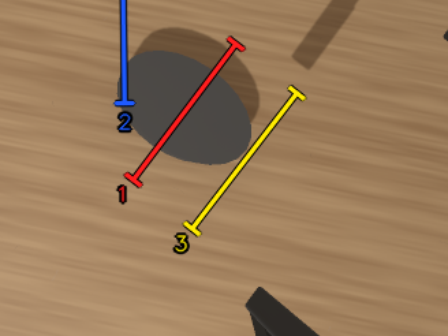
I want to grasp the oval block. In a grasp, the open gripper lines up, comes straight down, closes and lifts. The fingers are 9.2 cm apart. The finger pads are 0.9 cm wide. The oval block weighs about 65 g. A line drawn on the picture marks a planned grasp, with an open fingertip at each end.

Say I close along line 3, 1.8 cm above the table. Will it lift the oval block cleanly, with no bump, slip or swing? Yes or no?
No
